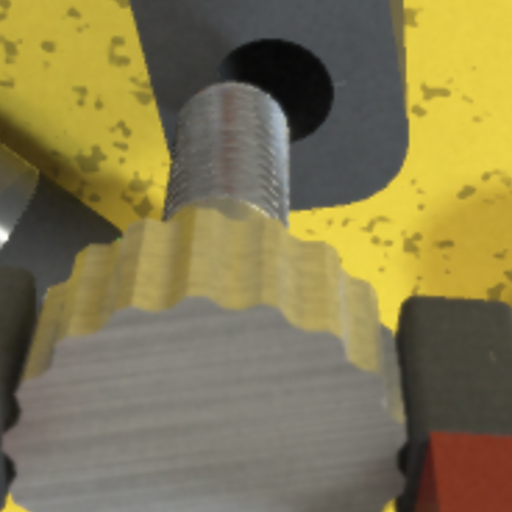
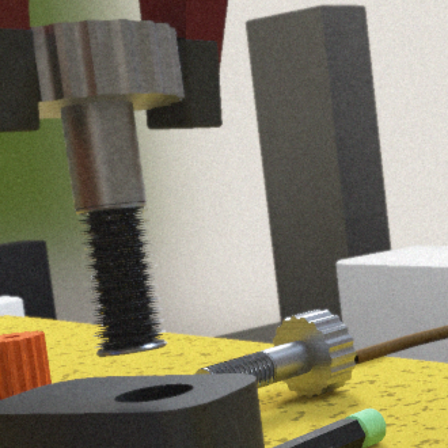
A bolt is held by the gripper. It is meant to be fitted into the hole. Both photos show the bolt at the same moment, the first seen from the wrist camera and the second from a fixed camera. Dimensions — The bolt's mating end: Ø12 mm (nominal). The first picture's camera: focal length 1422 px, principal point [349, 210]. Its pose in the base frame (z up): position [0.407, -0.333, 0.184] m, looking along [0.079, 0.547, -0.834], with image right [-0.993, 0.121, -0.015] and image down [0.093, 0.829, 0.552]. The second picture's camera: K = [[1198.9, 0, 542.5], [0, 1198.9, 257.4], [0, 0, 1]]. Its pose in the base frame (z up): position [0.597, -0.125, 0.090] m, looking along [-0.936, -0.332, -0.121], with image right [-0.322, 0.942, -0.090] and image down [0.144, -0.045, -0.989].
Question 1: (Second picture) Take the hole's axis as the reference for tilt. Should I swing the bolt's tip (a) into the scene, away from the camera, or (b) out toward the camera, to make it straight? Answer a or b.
a

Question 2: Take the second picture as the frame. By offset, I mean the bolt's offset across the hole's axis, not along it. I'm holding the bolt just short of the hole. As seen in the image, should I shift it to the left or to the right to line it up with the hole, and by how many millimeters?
To the right, 2.7 mm

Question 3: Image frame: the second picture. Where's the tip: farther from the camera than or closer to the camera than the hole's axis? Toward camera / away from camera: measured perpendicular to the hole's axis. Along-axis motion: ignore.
Closer

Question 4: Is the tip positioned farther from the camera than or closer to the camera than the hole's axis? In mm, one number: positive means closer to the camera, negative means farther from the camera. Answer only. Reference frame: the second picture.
+2.6
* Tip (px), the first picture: [232, 130]
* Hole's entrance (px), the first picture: [273, 92]
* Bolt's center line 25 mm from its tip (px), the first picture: [222, 255]
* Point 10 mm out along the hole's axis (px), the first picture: [267, 139]
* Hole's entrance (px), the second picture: [154, 393]
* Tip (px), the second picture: [132, 351]
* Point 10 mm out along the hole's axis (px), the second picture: [147, 336]
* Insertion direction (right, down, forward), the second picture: [0.09, 0.99, 0.12]
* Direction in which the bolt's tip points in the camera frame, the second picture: [0.13, 0.99, 0.04]
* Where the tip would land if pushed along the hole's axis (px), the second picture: [138, 398]
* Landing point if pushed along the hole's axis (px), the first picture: [238, 92]
